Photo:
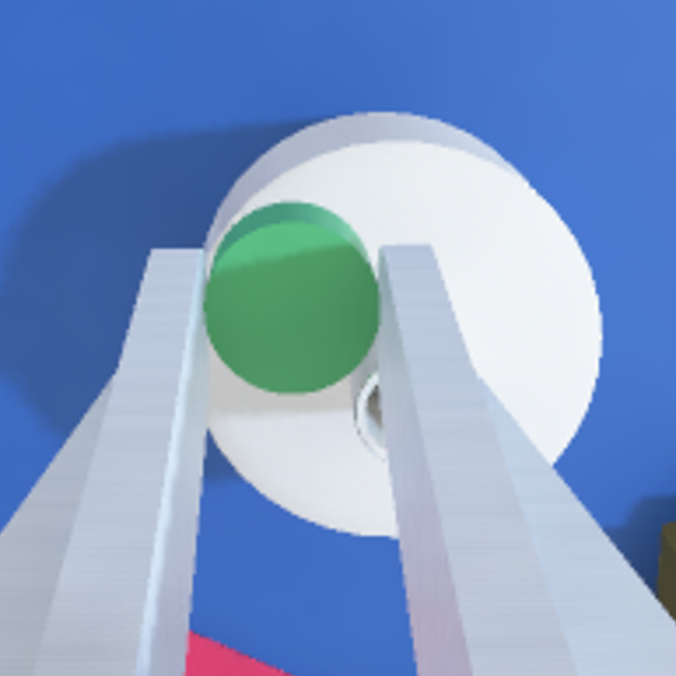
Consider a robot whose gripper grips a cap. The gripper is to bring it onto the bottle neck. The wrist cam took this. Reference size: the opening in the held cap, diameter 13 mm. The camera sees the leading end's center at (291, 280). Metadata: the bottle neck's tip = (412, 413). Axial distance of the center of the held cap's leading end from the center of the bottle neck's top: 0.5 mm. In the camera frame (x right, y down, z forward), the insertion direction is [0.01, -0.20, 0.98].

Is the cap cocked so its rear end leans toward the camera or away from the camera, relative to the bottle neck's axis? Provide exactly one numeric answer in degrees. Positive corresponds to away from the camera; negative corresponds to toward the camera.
-2.2
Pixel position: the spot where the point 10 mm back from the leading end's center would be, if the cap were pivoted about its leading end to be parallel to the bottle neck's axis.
(292, 308)
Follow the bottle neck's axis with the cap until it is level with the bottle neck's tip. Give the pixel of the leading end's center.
(291, 279)
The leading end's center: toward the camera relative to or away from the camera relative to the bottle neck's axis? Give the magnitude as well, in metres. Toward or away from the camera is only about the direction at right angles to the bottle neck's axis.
Toward, 0.0168 m
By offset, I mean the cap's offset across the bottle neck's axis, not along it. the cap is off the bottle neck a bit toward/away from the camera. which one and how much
toward, 16.8 mm
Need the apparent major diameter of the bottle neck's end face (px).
116 px
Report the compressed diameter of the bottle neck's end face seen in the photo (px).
108 px
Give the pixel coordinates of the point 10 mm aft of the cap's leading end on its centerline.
(292, 305)
